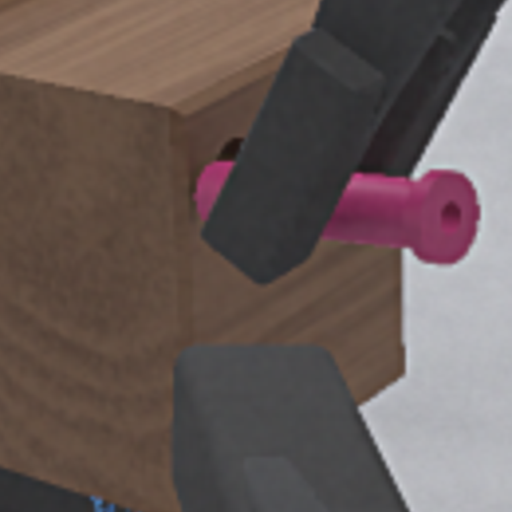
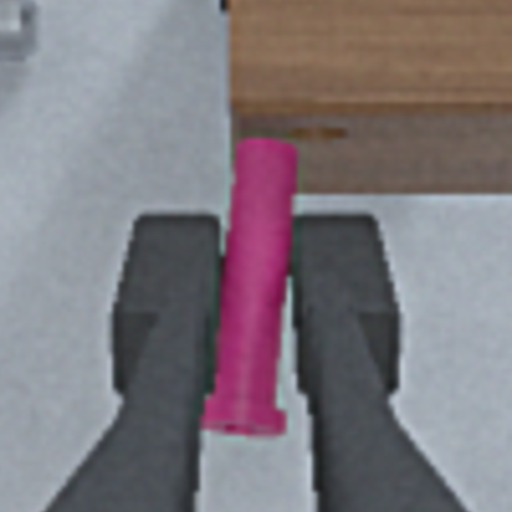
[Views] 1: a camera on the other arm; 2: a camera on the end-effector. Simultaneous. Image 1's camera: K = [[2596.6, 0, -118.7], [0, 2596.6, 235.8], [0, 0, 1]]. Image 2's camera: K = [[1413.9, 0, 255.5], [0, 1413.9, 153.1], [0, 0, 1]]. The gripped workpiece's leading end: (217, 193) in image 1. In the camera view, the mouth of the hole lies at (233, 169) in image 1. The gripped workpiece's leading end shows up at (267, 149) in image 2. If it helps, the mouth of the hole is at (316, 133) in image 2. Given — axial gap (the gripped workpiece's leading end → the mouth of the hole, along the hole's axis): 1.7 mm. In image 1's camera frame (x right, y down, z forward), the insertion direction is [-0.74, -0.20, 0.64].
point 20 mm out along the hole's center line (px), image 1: (394, 204)
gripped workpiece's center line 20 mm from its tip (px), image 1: (367, 209)
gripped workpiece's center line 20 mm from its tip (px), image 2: (249, 330)
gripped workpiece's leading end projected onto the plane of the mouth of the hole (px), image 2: (267, 134)
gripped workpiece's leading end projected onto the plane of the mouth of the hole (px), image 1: (205, 190)

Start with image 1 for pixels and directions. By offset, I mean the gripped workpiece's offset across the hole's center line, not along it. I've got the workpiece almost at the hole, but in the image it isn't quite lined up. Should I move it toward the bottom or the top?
top

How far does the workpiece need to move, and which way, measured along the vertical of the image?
3 mm toward the top

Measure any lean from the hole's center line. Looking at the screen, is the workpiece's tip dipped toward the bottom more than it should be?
Yes

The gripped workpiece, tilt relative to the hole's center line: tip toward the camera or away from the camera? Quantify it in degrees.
8.8° away

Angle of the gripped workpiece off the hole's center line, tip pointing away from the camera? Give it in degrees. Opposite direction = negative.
8.8

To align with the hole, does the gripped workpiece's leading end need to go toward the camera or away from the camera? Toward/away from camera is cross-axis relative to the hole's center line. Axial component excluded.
away

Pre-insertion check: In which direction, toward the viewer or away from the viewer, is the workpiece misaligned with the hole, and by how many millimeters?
Toward the viewer, 4 mm

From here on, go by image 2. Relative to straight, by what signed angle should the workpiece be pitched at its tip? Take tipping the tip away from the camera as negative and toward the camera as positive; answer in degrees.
+8.6°
